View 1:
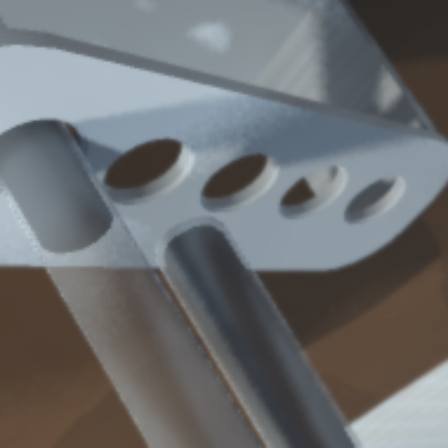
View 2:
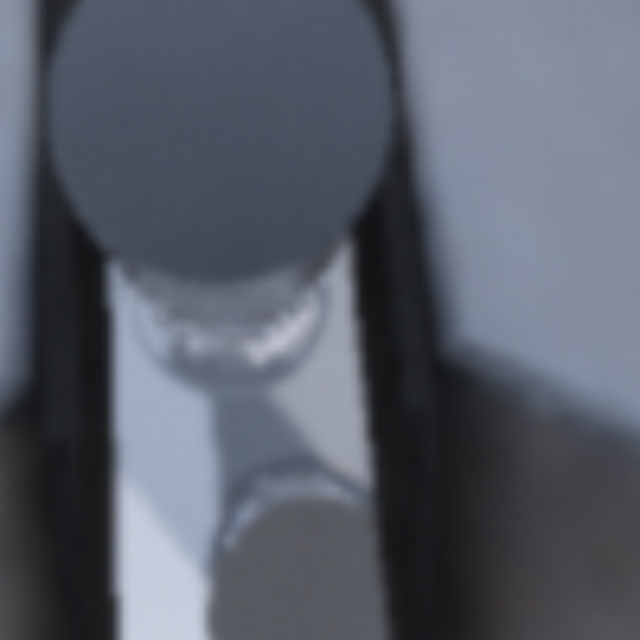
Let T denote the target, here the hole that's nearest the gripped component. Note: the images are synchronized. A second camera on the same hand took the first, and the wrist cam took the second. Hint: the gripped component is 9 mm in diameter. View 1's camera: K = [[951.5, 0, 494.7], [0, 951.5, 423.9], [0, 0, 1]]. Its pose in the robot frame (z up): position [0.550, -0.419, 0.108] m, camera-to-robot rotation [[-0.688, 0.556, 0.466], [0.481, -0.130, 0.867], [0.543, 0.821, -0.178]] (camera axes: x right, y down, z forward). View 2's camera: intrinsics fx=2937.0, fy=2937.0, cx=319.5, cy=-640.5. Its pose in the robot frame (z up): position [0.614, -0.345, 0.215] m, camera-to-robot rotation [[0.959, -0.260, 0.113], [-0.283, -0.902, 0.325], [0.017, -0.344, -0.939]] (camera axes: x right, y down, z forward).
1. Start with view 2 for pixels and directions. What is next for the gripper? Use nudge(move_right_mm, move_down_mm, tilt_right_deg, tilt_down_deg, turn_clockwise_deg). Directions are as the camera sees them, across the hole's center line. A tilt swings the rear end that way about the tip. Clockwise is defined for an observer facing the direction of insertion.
nudge(-0.2, 0.1, 0, 0, 0)
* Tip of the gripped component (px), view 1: (188, 238)
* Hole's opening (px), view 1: (149, 172)
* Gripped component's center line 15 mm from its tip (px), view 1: (251, 343)
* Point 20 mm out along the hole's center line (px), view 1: (232, 307)
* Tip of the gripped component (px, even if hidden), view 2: (231, 280)
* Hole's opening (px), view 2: (229, 290)
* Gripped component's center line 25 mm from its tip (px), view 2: (229, 251)
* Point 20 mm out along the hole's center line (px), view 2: (224, 271)
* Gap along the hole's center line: 10 mm
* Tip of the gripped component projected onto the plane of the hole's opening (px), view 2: (233, 289)
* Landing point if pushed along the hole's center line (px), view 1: (148, 174)

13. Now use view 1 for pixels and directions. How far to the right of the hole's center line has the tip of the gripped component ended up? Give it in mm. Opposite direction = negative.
0

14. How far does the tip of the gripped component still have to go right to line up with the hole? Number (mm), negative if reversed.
0
